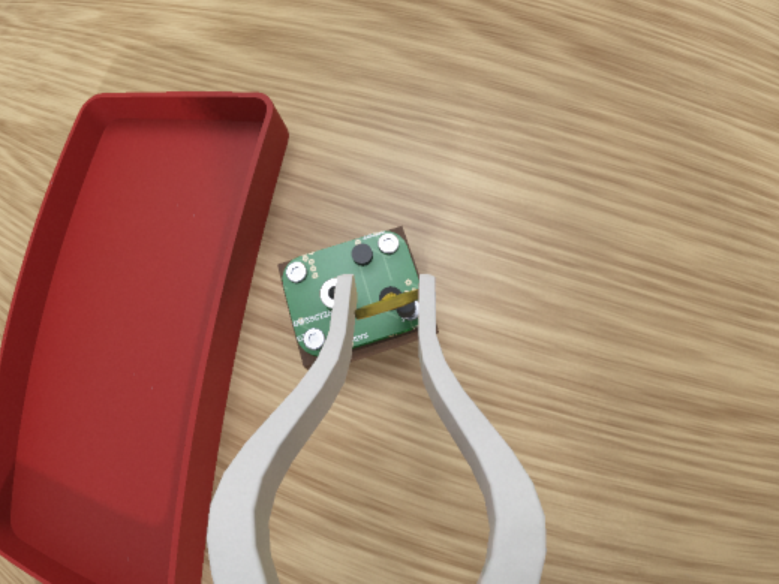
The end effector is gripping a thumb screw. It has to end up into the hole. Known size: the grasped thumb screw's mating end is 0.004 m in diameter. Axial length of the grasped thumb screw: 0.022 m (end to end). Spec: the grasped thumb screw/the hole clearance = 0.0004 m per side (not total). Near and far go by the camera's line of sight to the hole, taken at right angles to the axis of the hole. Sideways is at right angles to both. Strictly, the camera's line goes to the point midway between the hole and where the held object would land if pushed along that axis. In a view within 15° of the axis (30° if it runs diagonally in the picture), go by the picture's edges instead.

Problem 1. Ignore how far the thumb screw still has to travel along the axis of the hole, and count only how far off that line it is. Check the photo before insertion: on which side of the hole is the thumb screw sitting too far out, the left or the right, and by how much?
The right, 14.1 mm
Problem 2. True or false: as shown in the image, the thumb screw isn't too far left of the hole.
True
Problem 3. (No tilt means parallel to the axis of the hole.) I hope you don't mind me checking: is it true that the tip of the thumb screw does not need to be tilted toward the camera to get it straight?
No
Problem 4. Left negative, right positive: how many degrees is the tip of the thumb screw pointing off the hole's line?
8°
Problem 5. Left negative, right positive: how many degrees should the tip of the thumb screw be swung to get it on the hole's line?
-8°
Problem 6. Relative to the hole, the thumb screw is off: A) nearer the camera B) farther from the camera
A
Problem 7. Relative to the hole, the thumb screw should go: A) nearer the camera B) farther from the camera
B
